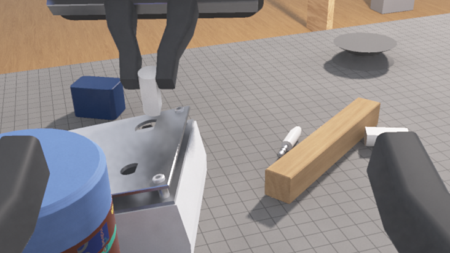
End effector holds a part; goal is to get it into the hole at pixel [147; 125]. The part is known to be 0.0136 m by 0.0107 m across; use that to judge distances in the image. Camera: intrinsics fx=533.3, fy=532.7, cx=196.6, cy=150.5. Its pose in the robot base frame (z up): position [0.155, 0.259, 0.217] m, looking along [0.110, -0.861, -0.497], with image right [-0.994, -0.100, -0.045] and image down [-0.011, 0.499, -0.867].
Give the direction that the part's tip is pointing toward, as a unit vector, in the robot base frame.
[0.01, -0.23, -0.97]
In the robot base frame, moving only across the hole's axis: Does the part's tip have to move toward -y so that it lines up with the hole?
No
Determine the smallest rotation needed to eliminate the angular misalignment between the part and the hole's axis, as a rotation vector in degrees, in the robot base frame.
[13, 13, -3]
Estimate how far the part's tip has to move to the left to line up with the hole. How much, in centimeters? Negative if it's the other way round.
0.73
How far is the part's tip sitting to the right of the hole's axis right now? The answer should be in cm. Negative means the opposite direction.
0.73
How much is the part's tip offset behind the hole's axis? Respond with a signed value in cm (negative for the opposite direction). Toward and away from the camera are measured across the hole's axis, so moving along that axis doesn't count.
1.51
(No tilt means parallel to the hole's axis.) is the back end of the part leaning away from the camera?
no
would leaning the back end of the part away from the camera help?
yes
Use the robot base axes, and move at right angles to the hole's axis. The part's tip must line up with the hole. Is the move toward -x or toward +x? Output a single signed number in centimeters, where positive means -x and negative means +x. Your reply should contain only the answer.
-0.22
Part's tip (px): (154, 109)
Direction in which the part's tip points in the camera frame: [0.05, 0.73, 0.68]
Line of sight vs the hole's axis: 67 degrees
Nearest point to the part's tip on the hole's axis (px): (146, 122)
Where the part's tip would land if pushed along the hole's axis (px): (155, 112)
